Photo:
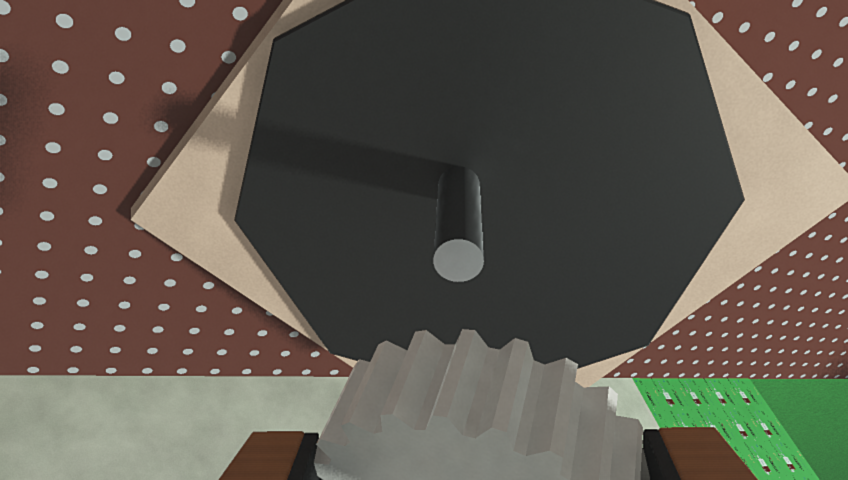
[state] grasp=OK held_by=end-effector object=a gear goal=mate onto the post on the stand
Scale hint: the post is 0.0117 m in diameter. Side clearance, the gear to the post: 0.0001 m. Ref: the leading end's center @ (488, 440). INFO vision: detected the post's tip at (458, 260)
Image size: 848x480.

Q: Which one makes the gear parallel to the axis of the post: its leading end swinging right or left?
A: left
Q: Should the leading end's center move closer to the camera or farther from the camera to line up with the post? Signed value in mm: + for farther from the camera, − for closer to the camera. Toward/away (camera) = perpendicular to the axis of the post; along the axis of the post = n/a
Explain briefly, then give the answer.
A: Leading end at (488, 440), post at (458, 260)
Gap along the axis ≈ 45.5 mm
Pushed straight on, it lands at (482, 294)
Its miss has a component of 33.7 px farther from the camera
Scale that way ≈ 3.53 px/mm
Offset = 33.7 / 3.53 = 9.5 mm
Answer: -9.5
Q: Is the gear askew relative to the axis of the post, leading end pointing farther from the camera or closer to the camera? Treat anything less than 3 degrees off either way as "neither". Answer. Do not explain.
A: closer
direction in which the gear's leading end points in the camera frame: [0.28, -0.61, 0.74]
